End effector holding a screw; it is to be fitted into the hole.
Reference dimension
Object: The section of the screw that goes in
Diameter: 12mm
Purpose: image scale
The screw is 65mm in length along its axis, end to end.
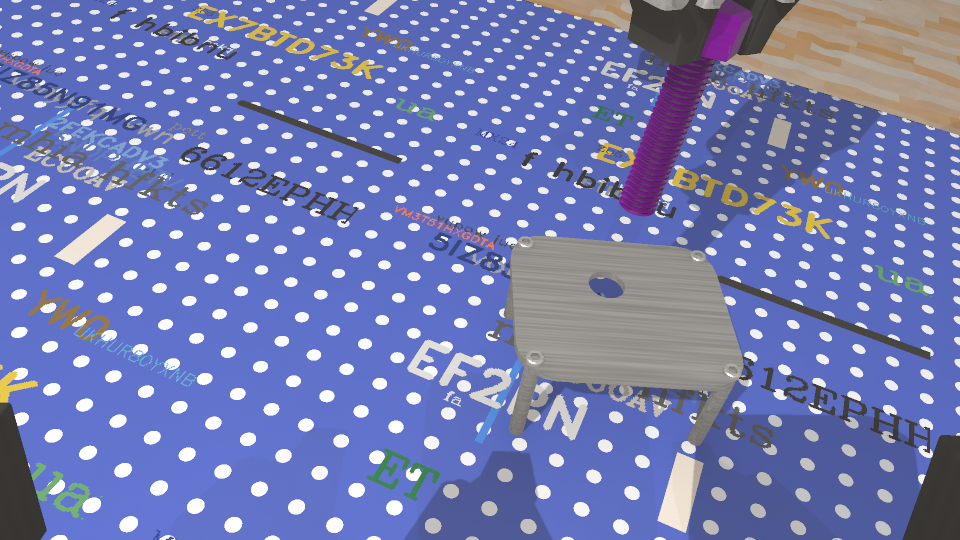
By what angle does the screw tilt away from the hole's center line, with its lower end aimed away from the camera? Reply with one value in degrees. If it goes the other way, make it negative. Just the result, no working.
-9

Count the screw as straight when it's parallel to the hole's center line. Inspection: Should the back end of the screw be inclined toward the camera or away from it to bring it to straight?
The back end should be inclined 9° toward the camera.

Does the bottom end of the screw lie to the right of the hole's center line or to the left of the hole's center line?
Right

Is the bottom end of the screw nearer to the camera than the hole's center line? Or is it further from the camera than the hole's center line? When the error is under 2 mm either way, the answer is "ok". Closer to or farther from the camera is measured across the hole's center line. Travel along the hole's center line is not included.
ok

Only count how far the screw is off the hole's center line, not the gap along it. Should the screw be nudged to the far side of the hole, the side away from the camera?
No
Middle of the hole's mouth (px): (606,284)
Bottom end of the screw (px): (636,206)
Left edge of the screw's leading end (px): (618,200)
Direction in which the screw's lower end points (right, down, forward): [-0.21, 0.79, 0.58]
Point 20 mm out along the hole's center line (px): (621,241)
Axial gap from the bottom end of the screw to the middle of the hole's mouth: 34 mm
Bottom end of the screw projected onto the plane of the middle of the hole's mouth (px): (610,283)
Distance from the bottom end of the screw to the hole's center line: 2 mm
